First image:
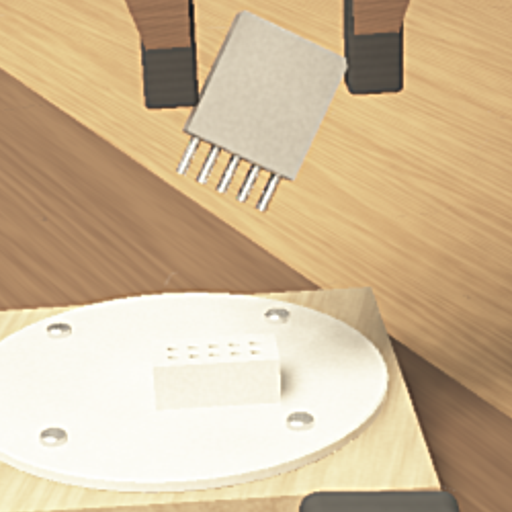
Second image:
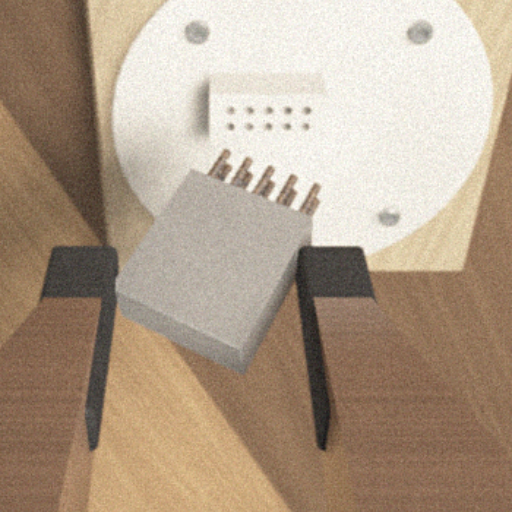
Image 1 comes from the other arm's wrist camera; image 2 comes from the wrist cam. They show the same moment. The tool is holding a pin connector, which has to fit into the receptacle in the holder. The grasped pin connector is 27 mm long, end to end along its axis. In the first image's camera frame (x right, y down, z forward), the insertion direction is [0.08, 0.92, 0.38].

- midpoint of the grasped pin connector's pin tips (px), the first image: [220, 191]
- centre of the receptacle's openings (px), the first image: [214, 349]
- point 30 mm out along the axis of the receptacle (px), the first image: [205, 183]
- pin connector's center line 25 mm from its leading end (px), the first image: [287, 47]
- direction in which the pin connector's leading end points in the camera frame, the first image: [-0.42, 0.91, 0.06]
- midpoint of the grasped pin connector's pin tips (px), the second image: [271, 175]
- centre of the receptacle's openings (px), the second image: [267, 119]
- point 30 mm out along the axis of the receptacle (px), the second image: [280, 223]
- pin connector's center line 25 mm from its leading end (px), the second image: [184, 319]
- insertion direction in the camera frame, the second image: [0.00, -0.57, 0.82]
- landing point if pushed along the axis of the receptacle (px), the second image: [259, 67]
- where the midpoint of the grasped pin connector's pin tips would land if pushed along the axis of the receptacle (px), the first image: [229, 376]

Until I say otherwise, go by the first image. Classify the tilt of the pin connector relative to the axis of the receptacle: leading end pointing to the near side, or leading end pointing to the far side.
near side

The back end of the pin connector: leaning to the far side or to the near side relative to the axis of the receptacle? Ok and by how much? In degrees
far side, 21 deg

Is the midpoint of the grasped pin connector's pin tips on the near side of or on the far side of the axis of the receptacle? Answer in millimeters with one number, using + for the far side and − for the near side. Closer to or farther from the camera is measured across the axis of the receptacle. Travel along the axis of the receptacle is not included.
-11

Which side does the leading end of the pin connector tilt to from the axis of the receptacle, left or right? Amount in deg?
left, 28 deg

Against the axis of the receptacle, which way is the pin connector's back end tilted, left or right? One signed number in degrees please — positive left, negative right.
-28
